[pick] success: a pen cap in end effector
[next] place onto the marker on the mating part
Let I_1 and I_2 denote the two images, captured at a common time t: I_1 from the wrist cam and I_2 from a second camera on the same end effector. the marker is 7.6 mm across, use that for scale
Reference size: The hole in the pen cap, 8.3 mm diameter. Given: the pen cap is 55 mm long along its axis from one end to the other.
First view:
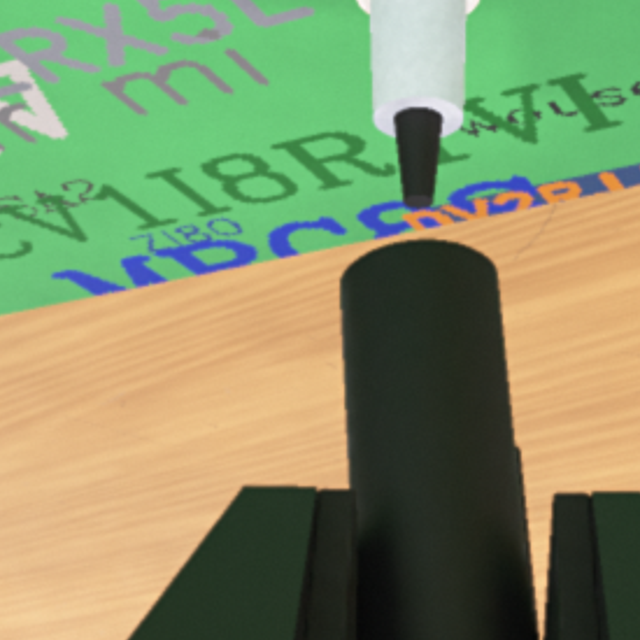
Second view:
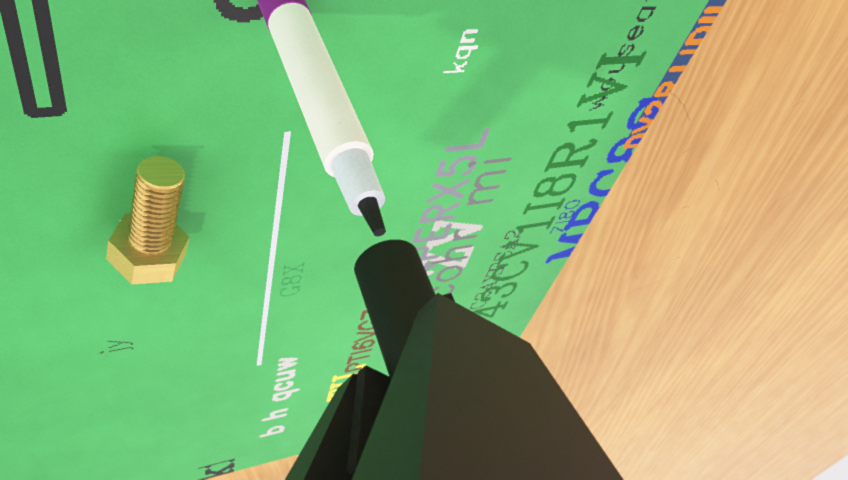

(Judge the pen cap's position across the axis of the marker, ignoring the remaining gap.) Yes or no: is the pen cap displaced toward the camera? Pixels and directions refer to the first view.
Yes

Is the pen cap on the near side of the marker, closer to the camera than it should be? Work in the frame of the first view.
Yes

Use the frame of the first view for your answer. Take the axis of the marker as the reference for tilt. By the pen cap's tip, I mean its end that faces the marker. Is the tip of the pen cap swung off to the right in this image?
No.

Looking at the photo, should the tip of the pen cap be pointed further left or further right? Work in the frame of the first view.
It should be pointed further right.

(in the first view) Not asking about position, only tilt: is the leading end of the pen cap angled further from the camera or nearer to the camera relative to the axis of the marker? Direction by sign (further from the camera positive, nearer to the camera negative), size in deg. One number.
6.7

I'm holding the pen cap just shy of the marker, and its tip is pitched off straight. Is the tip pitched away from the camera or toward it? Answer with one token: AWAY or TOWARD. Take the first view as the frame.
AWAY
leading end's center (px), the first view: (418, 278)
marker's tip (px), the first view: (418, 202)
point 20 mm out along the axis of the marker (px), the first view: (418, 459)
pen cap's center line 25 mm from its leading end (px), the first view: (443, 610)
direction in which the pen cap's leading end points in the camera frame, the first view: [-0.07, -0.86, 0.50]
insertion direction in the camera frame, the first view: [-0.01, -0.92, 0.40]
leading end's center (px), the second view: (385, 261)
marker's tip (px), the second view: (379, 232)
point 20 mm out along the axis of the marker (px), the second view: (419, 325)
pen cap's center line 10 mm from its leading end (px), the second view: (402, 305)
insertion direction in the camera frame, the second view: [-0.36, -0.77, 0.53]
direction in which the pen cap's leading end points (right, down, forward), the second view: [-0.31, -0.70, 0.64]
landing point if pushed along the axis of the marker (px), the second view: (373, 231)
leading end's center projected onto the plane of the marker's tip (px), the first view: (418, 192)
